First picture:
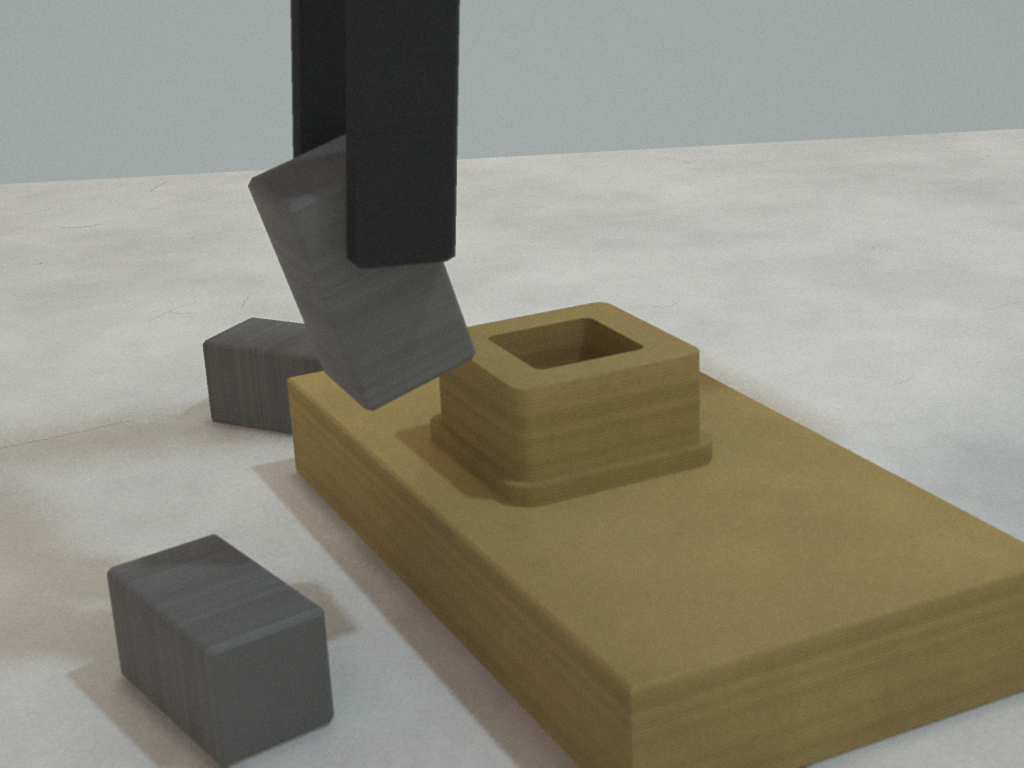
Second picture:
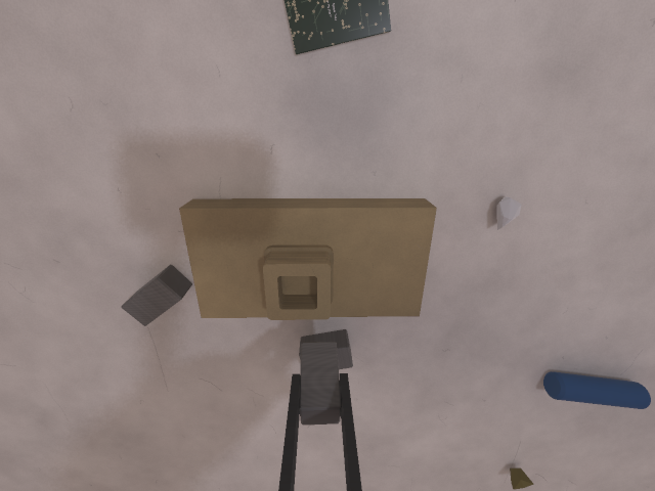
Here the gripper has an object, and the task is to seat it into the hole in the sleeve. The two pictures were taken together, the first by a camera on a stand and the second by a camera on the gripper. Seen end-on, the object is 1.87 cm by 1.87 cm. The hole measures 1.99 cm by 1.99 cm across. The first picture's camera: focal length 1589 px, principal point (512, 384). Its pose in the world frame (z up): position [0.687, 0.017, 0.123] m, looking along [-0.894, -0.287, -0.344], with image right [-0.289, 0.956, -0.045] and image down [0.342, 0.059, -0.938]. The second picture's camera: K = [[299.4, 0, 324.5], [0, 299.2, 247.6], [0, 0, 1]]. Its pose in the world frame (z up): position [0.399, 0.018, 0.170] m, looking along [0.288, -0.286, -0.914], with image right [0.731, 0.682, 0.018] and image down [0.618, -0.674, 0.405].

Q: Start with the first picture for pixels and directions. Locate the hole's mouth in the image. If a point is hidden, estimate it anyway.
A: (564, 342)

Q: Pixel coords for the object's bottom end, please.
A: (400, 367)

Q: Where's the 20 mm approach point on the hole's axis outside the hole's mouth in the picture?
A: (560, 224)

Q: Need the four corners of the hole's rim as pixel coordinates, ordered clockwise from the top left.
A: (484, 337), (588, 316), (647, 348), (538, 370)

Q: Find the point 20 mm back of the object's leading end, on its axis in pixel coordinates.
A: (355, 250)

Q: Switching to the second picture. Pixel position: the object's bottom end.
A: (318, 350)

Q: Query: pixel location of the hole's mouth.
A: (297, 293)

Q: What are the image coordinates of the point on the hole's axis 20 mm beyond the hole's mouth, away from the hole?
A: (295, 317)

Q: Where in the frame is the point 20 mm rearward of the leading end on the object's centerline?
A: (319, 387)

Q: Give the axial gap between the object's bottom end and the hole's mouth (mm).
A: 5 mm

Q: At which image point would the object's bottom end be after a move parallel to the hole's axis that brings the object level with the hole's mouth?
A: (318, 343)

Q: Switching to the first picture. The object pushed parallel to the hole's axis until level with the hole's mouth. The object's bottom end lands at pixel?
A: (403, 400)

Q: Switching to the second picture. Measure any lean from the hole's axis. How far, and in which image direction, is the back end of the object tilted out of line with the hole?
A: 2.5° to the right

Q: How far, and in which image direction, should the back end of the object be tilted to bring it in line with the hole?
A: 2.5° to the left

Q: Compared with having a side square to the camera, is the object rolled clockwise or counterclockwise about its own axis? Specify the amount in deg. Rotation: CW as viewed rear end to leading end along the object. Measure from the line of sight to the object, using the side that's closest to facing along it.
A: clockwise, 0.8°

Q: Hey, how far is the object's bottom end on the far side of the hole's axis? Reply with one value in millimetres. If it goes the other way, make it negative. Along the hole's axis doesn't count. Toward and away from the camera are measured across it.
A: 32

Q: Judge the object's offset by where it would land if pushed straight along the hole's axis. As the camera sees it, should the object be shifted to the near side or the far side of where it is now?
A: the near side

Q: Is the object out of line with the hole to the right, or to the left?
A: right

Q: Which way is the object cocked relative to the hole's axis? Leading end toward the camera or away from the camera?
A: toward

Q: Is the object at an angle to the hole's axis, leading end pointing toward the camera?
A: yes

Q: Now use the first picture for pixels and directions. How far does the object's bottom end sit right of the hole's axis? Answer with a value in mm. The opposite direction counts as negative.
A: -26

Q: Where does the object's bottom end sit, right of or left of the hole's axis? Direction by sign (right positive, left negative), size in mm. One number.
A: -26

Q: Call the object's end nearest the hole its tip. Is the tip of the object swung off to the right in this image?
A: Yes.
